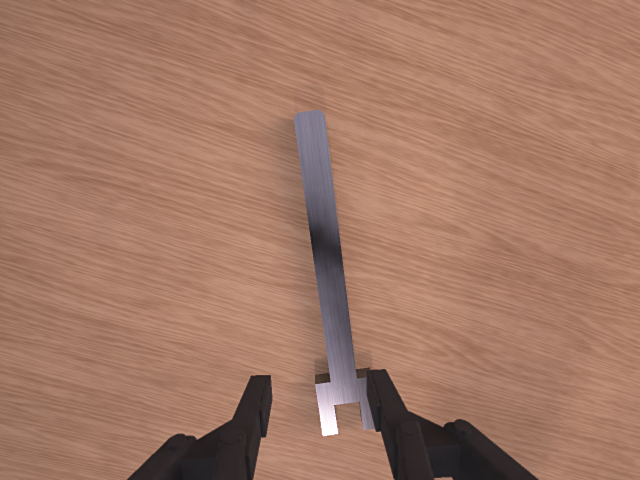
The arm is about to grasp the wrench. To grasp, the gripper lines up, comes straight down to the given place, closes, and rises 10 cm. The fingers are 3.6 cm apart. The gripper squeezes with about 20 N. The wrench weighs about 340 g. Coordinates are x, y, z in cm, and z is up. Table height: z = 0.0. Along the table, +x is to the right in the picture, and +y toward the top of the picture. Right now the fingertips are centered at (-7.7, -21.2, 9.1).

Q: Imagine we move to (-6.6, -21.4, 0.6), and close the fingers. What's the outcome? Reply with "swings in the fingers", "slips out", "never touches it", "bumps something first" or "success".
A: success
